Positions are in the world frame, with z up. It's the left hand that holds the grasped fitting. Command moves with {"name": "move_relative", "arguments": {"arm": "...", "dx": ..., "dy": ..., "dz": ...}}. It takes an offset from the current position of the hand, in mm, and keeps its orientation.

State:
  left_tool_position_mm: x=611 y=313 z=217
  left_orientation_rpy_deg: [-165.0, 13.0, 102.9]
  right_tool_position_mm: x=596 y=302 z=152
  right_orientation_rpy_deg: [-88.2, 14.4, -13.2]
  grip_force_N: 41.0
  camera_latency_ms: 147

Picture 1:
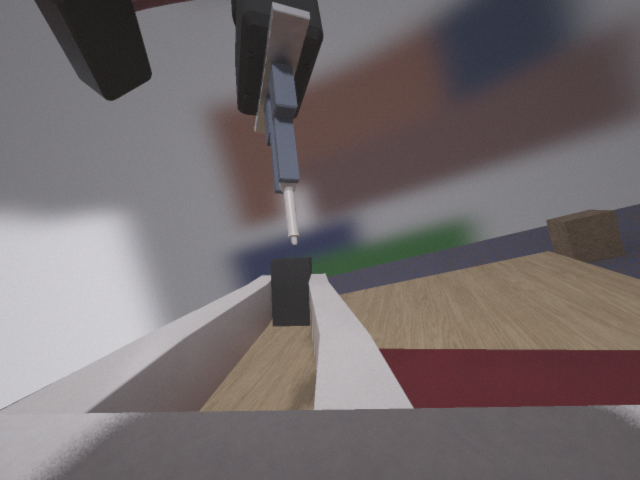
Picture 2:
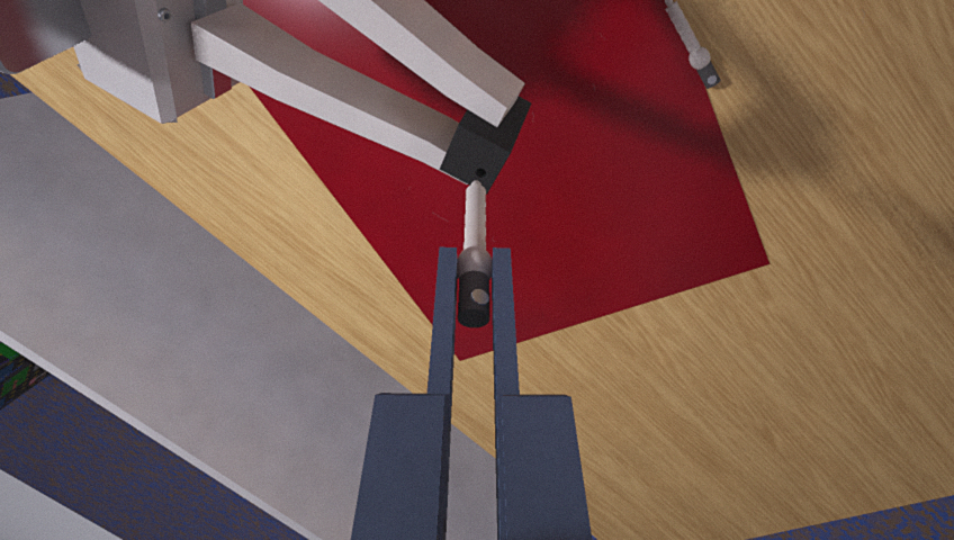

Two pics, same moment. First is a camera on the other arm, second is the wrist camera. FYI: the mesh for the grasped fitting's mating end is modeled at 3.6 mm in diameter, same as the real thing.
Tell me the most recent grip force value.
41.0 N

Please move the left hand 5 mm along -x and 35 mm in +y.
{"name": "move_relative", "arguments": {"arm": "left", "dx": -5, "dy": 35, "dz": 0}}
